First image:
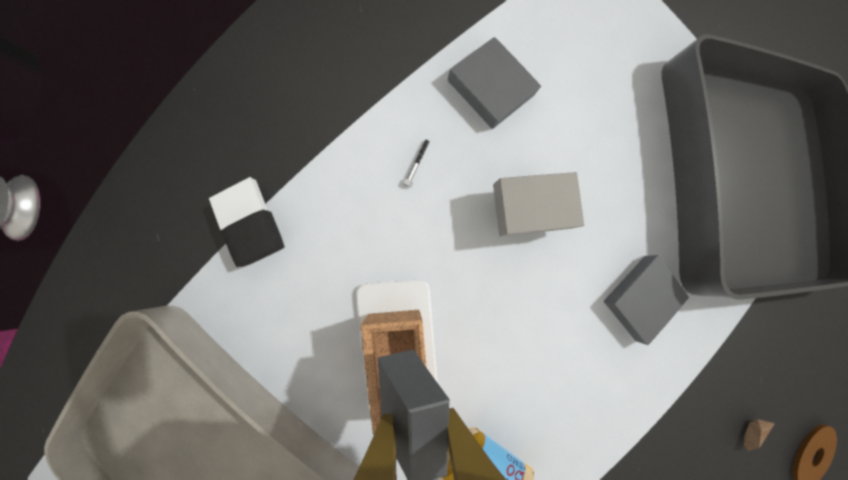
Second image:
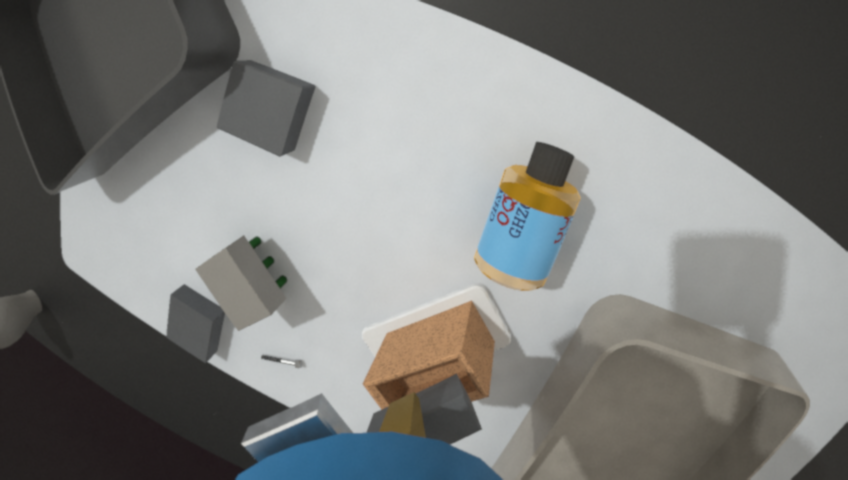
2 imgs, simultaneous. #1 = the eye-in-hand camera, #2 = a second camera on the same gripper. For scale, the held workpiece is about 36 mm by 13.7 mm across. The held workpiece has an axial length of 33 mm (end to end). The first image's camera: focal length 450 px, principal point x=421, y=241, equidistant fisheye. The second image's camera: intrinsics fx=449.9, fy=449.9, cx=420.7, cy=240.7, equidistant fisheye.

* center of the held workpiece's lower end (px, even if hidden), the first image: x=396, y=391
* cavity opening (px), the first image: x=397, y=379
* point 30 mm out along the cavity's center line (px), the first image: x=395, y=402
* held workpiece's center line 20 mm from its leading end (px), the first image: x=415, y=424
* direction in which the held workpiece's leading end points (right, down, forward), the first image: [-0.37, -0.30, 0.88]
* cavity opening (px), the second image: x=423, y=391
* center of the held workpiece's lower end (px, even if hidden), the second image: x=422, y=408
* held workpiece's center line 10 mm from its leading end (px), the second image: x=422, y=416
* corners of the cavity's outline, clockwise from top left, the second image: x=373, y=388, x=457, y=362, x=476, y=393, x=394, y=416
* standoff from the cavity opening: 10.7 mm
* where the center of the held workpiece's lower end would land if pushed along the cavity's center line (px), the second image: x=427, y=390
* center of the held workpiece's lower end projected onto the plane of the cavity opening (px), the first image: x=397, y=384
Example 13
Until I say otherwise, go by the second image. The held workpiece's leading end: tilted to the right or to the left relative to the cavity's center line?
left
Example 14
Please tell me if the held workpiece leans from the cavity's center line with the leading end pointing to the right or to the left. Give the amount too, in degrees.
left, 4°
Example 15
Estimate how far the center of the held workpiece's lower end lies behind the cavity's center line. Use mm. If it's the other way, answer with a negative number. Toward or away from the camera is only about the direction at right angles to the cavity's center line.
-1.2
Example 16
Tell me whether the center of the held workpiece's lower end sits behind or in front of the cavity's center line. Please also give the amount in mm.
in front, 1.2 mm
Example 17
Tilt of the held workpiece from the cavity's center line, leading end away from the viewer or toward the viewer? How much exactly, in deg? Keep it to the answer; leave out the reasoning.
away, 28°
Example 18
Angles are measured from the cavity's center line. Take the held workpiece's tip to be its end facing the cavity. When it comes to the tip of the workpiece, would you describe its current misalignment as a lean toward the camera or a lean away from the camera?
Away
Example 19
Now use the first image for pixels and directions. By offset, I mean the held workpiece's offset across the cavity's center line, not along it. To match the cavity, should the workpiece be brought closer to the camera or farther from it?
Closer
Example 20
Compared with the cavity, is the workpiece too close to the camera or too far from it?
Too far
